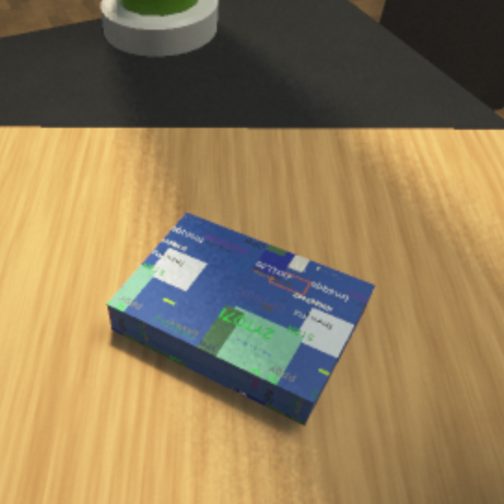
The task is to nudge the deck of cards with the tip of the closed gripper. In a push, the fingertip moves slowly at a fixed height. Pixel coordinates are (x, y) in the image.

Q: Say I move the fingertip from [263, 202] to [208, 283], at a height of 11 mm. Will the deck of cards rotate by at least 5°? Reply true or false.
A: true
